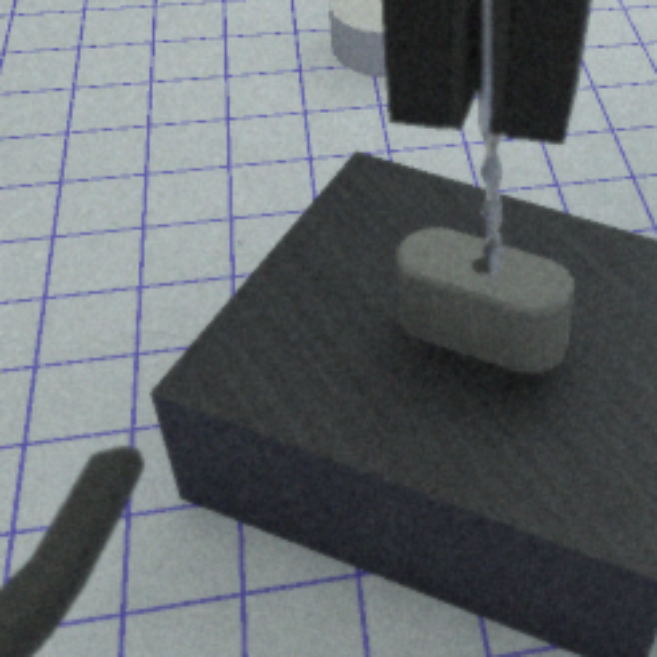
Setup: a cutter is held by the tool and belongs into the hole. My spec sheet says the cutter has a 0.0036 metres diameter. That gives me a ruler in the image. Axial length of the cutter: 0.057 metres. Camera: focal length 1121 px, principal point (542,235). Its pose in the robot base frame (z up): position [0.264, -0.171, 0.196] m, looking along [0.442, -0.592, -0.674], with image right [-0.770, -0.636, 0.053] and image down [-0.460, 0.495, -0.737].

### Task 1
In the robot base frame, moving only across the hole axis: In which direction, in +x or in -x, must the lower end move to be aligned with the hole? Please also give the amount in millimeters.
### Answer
+x, 8.0 mm
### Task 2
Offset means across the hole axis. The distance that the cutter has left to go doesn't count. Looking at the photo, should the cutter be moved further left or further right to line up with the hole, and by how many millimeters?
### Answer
Further left, 1.8 mm
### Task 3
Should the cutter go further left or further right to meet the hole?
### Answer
left
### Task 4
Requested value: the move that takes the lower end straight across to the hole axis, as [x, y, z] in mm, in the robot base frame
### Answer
[8.0, -6.6, 0.0]
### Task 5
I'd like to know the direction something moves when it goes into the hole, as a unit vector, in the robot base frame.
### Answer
[0.00, 0.00, -1.00]
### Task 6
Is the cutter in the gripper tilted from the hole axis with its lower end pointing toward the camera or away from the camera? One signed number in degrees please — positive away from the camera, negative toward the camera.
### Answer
2
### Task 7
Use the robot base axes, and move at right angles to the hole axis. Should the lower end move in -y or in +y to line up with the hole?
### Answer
-y
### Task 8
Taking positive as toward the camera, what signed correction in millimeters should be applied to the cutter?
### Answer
-10.2 mm
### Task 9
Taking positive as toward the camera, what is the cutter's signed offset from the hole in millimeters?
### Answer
+10.2 mm
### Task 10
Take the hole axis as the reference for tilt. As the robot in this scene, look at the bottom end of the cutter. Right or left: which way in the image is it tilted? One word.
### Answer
right
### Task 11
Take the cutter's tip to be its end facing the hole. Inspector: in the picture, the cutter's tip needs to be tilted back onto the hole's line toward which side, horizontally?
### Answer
Left
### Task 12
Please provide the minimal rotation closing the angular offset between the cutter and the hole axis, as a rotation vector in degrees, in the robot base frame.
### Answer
[3, 0, 0]
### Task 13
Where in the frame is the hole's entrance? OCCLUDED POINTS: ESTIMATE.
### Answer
(483,265)
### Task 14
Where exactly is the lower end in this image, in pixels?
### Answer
(492,270)
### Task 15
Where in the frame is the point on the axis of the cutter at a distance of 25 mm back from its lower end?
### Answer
(490,161)
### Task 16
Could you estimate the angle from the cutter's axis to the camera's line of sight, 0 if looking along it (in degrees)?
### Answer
44 degrees
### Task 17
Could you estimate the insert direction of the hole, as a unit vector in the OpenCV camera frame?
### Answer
[-0.05, 0.74, 0.67]
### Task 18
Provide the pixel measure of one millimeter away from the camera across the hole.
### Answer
3.7
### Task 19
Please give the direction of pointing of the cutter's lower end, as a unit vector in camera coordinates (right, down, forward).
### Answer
[-0.02, 0.72, 0.70]
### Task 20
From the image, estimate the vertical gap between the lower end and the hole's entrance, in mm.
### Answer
8.9 mm
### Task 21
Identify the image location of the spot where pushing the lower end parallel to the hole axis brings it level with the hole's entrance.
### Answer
(491,305)
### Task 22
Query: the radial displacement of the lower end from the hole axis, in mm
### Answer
10.4 mm
